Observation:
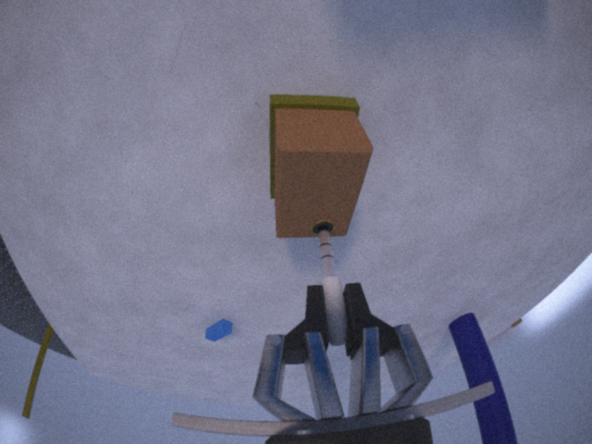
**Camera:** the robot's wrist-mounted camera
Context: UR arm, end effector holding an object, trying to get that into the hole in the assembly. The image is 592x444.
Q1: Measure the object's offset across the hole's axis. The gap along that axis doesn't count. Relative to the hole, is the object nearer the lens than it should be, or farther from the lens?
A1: Farther

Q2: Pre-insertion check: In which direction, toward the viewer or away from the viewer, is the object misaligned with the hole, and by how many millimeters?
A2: Away from the viewer, 2 mm
